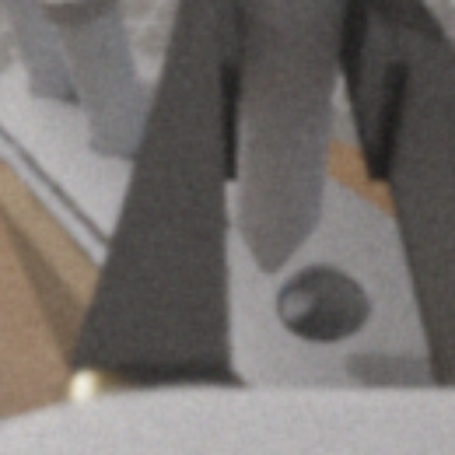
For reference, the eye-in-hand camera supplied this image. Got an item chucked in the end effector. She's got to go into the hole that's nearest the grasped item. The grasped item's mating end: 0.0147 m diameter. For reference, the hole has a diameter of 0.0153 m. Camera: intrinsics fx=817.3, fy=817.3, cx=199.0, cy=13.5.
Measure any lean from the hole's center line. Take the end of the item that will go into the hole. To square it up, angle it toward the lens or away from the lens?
Toward the lens

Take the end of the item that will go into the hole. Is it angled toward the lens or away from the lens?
Away from the lens

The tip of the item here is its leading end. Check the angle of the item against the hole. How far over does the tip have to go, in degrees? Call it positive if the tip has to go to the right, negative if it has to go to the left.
+11.0°

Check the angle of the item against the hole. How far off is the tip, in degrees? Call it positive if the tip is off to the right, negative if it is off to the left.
-11.0°

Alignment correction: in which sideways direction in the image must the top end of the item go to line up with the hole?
Left

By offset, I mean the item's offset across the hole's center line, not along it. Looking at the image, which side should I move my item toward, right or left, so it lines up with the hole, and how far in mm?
Right, 7.9 mm

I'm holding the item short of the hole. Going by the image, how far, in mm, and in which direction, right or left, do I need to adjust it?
7.9 mm, right

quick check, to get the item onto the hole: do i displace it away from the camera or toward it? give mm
away from the camera, 3.8 mm
